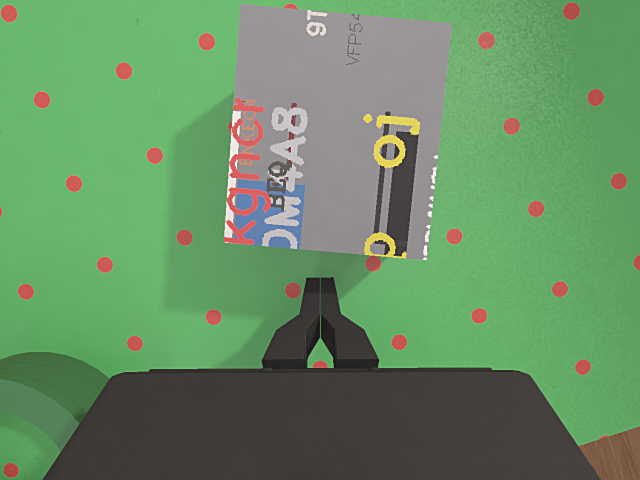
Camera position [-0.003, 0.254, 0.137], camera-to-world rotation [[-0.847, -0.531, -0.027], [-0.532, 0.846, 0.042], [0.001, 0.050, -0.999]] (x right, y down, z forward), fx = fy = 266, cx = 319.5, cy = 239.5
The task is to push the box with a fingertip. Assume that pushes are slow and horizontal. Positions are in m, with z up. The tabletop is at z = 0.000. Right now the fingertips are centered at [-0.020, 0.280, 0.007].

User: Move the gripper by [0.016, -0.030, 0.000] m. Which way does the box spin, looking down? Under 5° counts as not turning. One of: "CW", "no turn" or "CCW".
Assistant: no turn

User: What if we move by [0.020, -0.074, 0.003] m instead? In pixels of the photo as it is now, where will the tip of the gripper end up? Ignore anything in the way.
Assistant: [368, 135]

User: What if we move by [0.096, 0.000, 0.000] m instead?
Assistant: [152, 185]
